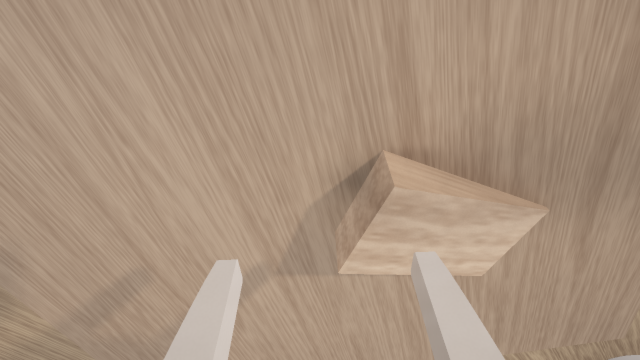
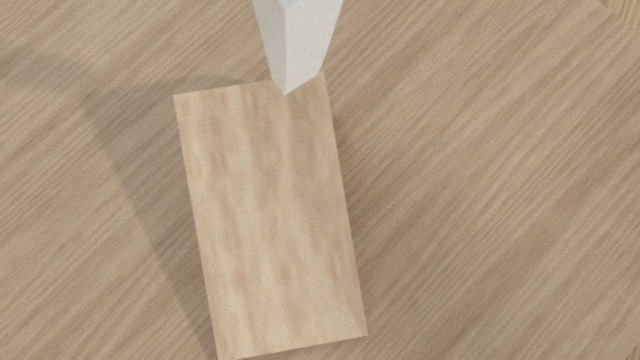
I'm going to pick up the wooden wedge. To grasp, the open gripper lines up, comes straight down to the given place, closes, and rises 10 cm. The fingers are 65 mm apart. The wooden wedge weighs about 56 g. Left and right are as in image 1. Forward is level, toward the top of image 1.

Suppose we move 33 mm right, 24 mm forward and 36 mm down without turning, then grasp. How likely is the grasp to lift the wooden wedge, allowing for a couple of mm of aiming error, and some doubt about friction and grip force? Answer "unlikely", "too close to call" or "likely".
unlikely
